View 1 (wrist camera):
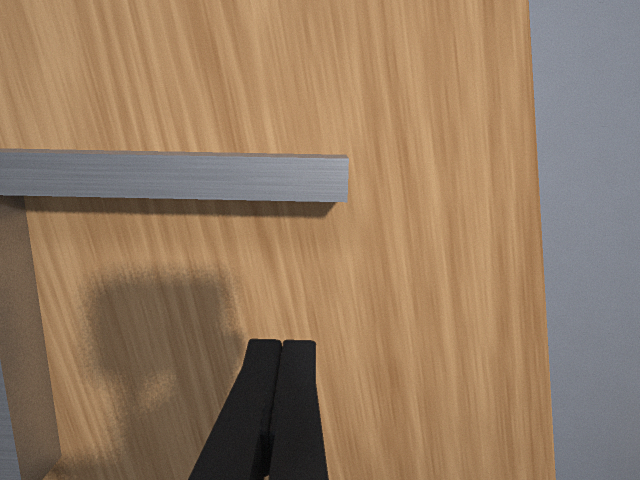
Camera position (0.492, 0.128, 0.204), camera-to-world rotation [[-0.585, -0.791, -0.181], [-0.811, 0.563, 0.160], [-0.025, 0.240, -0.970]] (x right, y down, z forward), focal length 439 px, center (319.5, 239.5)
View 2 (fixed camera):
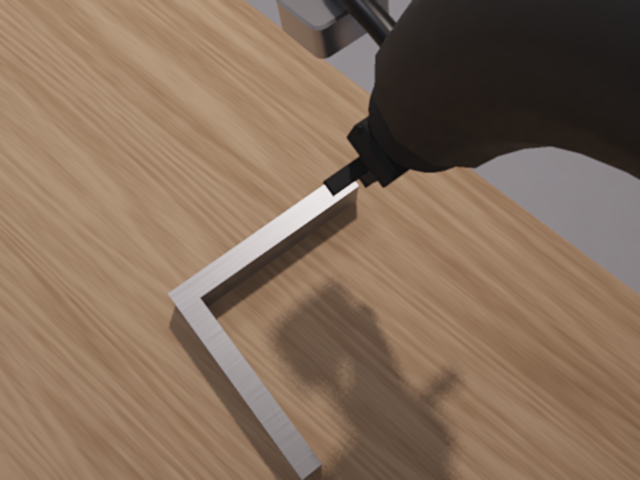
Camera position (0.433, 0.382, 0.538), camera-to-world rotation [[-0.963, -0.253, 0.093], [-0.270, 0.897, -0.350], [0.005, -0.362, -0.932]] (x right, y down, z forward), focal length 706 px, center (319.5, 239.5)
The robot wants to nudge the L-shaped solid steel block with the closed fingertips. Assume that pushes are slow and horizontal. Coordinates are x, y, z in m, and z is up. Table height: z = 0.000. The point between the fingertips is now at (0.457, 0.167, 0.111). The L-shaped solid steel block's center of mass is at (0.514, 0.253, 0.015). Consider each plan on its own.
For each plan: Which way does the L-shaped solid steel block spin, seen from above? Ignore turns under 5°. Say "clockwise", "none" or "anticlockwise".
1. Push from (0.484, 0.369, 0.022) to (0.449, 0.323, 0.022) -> anticlockwise
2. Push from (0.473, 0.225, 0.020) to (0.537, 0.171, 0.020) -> anticlockwise
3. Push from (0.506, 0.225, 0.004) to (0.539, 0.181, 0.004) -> anticlockwise
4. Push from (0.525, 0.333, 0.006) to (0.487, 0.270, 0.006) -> anticlockwise
